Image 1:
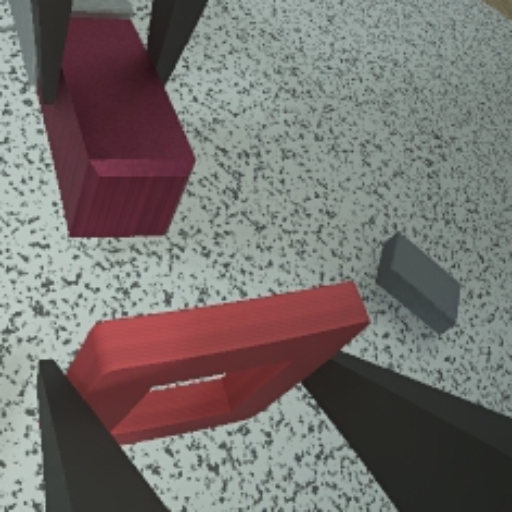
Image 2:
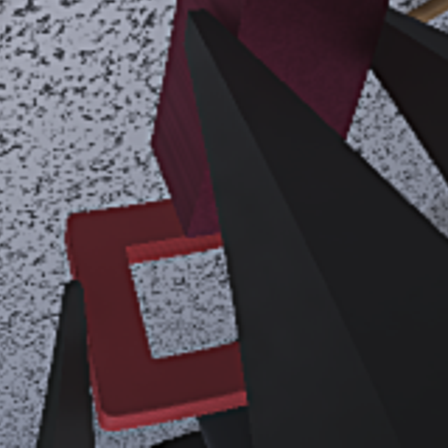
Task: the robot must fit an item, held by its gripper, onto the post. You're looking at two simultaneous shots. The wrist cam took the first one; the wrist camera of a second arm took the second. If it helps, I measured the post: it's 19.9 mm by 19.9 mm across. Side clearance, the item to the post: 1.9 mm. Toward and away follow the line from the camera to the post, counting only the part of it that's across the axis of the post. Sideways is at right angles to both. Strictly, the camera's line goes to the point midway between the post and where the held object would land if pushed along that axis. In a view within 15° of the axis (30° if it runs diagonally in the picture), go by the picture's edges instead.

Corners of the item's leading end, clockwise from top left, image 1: (93, 320), (359, 278), (243, 387), (36, 422)
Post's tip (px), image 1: (133, 208)
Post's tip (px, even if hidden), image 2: (228, 190)
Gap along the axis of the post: 29 mm
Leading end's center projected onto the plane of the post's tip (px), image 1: (148, 222)

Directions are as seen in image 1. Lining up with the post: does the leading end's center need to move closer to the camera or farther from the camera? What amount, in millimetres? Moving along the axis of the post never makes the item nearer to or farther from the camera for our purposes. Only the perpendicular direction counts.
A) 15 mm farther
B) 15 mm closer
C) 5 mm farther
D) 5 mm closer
D

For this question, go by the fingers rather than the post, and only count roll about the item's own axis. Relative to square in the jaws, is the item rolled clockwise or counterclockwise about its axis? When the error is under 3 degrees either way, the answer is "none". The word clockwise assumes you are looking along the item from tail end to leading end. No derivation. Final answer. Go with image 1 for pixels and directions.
none
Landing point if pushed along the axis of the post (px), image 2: (244, 169)
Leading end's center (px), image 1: (187, 362)
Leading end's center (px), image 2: (205, 288)

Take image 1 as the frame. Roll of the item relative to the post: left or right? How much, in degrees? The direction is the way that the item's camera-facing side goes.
0 degrees
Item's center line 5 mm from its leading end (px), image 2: (200, 302)

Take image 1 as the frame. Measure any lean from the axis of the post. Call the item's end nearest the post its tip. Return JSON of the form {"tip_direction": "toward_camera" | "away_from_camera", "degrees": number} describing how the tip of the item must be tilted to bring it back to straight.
{"tip_direction": "away_from_camera", "degrees": 8}

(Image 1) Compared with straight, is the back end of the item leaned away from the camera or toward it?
Away from the camera
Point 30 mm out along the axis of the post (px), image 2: (188, 312)
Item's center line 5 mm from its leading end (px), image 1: (194, 392)
